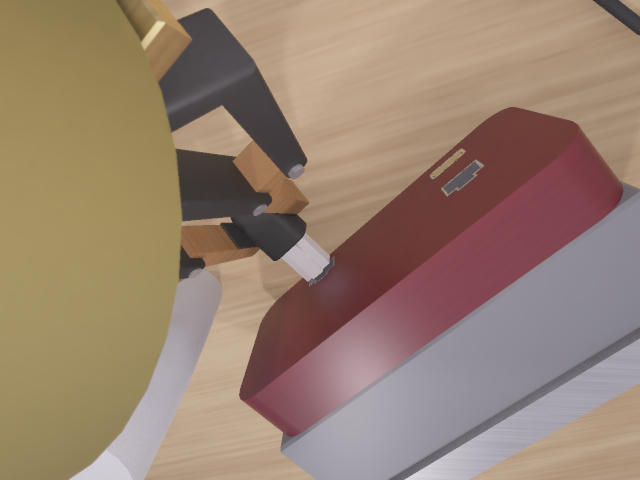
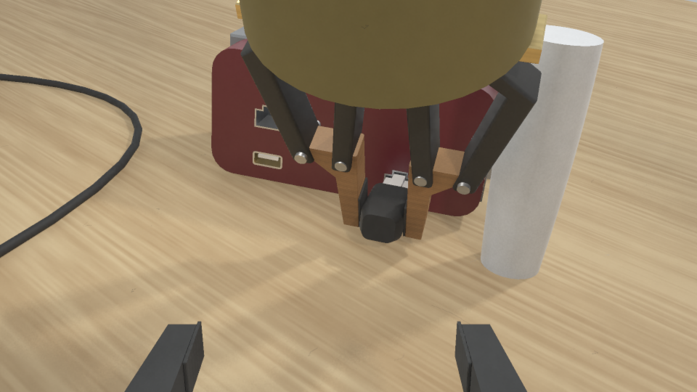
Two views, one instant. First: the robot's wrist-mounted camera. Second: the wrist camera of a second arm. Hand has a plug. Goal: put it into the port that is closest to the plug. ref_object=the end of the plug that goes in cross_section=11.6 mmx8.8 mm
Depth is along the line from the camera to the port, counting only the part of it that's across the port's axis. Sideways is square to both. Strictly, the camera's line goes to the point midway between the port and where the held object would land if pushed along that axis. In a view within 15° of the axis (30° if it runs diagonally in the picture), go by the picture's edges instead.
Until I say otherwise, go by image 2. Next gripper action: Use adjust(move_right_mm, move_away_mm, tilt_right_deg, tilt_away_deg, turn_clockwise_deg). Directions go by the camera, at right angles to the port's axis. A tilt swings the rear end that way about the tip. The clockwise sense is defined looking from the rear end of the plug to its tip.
adjust(-0.2, 0.0, 0, 0, 0)
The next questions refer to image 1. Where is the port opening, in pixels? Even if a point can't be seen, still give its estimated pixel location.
x=321, y=271
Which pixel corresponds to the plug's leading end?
x=319, y=269
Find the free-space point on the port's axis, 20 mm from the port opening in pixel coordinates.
x=284, y=236
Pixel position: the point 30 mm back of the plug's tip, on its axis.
x=262, y=215
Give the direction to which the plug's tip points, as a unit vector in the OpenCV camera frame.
[0.70, 0.67, 0.24]
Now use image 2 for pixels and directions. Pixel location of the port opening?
x=398, y=185
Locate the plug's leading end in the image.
x=398, y=186
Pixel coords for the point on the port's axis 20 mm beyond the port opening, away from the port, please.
x=389, y=204
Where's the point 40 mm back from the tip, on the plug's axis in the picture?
x=378, y=227
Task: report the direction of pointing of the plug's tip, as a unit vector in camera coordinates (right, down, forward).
[0.25, -0.41, 0.88]
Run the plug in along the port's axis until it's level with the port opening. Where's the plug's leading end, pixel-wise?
x=398, y=185
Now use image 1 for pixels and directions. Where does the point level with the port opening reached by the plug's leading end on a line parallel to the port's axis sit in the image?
x=321, y=271
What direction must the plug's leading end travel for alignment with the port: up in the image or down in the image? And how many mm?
0 mm
